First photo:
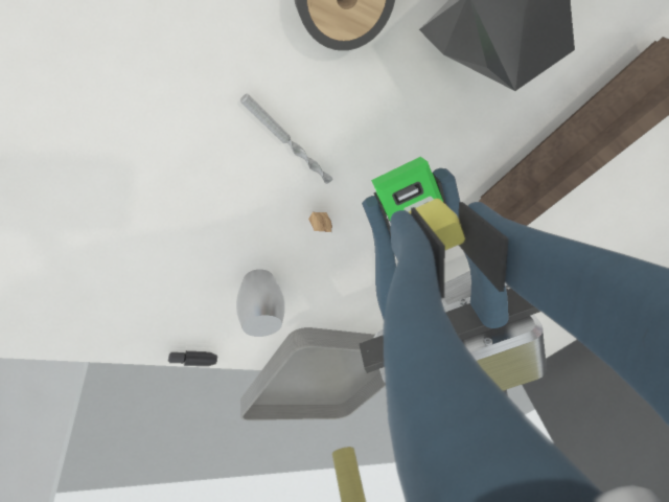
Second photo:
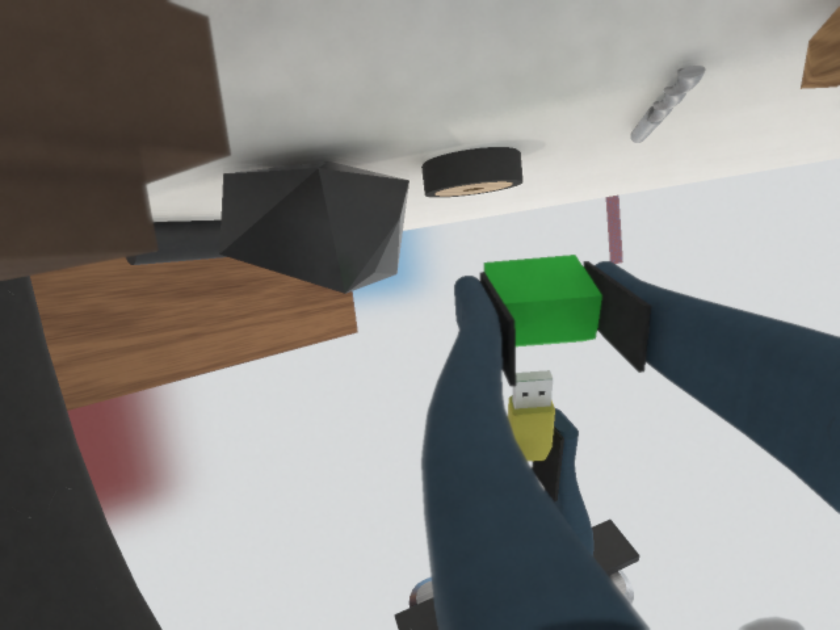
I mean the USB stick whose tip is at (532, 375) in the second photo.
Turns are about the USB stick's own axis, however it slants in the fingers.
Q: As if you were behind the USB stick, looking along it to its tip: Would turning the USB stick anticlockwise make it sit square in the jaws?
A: no
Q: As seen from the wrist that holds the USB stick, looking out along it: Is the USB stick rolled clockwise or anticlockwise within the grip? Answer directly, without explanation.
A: anticlockwise
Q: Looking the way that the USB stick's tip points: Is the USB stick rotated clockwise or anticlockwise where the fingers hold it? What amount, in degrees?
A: anticlockwise, 20°
